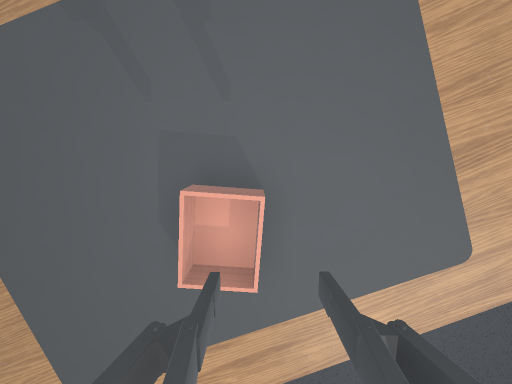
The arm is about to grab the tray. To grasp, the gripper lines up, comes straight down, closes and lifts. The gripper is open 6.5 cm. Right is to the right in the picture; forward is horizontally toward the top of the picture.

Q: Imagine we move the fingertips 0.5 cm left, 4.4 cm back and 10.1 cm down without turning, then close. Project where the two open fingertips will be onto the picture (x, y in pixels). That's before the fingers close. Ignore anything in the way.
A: [229, 270] and [287, 269]

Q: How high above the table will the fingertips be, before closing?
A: 1.1 cm

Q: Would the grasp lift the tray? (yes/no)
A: no
